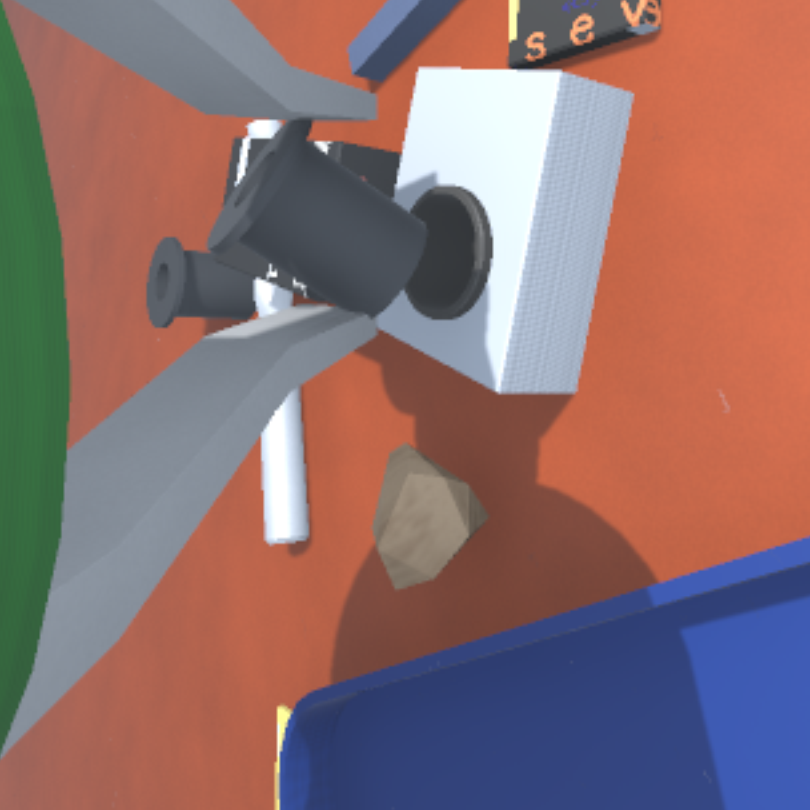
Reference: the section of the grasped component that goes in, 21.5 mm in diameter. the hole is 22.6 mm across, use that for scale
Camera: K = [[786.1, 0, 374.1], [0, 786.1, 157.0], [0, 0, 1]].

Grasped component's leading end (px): (390, 269)
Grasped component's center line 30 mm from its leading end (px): (255, 179)
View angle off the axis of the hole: 52°
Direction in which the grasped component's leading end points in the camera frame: [0.79, 0.56, 0.25]
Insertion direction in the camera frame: [0.82, 0.15, 0.54]
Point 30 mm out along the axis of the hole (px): (300, 235)
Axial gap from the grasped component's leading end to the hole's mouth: 11 mm
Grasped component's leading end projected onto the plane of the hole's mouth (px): (435, 274)

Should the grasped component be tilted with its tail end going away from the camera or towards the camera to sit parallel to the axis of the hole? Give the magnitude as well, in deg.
Towards, 13°

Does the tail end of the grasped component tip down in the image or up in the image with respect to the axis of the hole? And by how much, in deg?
Up, 26°

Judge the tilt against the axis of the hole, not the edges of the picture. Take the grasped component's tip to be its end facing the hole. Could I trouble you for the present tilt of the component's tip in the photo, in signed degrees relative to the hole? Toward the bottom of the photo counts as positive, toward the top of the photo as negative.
+26°
